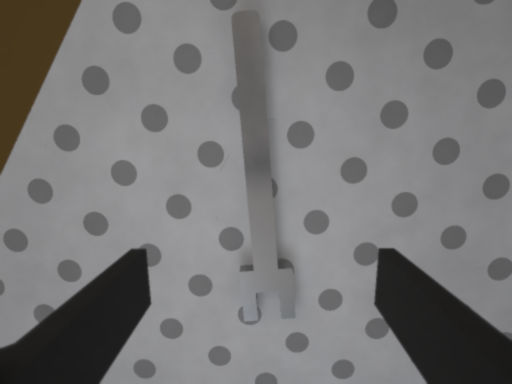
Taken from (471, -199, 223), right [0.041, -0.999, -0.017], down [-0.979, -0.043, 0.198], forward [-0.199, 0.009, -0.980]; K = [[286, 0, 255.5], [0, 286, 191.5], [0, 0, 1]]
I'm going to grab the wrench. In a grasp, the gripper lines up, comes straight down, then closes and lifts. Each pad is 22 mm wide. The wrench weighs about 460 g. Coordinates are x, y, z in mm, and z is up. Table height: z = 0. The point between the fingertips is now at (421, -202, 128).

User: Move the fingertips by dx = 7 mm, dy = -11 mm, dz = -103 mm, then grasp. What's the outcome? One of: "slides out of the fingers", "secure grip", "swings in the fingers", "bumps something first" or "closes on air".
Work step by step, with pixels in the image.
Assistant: Open fingertips: (220, 198) and (335, 197)
Their height above the table: 25 mm
Way in: clear.
Between the pads: nothing. They close 14 mm short of it.
Answer: closes on air

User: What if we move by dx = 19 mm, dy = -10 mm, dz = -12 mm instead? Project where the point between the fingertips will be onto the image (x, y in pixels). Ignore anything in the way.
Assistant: (289, 217)

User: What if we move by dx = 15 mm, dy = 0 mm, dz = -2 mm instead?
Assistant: (263, 235)

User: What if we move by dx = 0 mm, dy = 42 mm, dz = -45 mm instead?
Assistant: (180, 230)
